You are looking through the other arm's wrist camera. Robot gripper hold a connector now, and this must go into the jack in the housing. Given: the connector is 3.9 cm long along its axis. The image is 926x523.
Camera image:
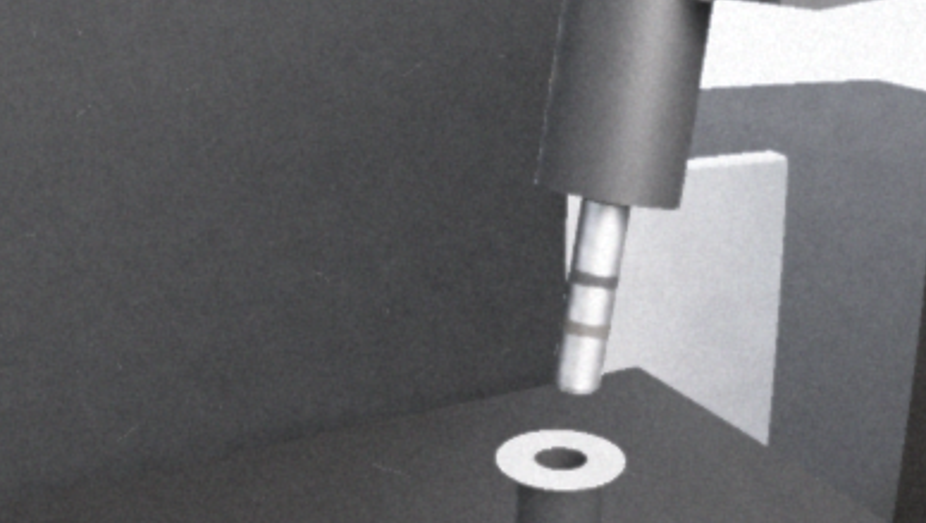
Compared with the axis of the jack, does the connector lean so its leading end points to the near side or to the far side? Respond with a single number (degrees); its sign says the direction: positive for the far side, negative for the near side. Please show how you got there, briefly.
If it were straight, the connector would be seen about 67° from end-on
It's seen about 75° from end-on
Its tail end leans 75 - 67 = 8° to the far side, so its leading end points to the near side
So: -8
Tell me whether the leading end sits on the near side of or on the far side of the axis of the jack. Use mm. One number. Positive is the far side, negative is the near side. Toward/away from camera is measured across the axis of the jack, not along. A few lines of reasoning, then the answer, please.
Leading end at (574, 388), jack at (560, 458)
Gap along the axis ≈ 6.0 mm
Pushed straight in, it lands at (571, 464)
Its miss has a component of 5.1 px to the near side
Scale that way ≈ 6.16 px/mm
Offset = 5.1 / 6.16 = 0.8 mm
So: -0.8
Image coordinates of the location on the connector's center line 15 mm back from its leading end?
(609, 180)
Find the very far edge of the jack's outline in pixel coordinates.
(561, 446)
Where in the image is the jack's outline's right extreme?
(588, 460)
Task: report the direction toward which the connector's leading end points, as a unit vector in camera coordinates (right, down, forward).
[-0.14, 0.94, 0.32]
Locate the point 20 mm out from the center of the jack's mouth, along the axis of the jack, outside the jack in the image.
(570, 193)
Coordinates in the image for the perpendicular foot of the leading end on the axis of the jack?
(563, 383)
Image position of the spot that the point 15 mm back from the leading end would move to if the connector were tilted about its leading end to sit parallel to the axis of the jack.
(582, 182)
